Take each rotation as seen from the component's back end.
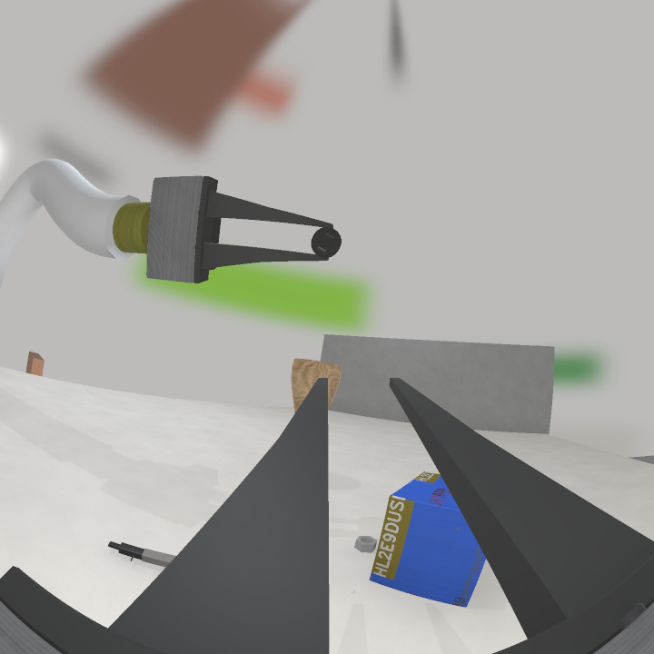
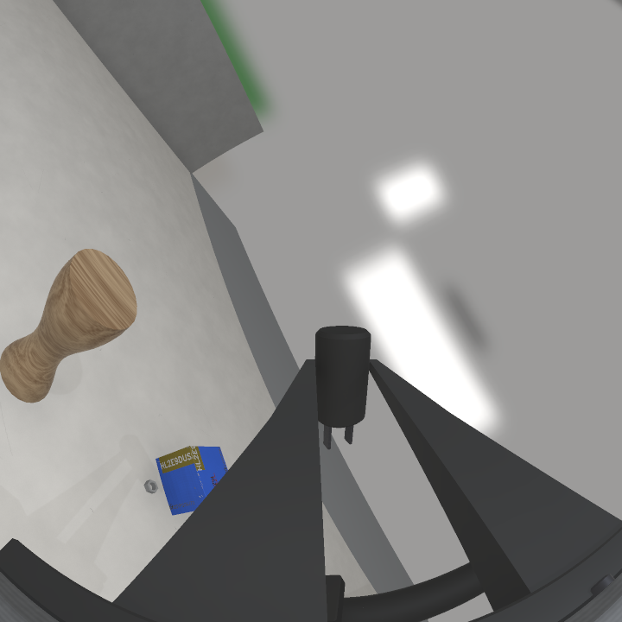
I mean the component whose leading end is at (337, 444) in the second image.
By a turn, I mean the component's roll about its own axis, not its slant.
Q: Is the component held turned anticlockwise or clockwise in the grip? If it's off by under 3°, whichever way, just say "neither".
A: anticlockwise

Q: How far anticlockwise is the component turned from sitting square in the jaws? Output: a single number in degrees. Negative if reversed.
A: 21

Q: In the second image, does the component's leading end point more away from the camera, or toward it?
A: away
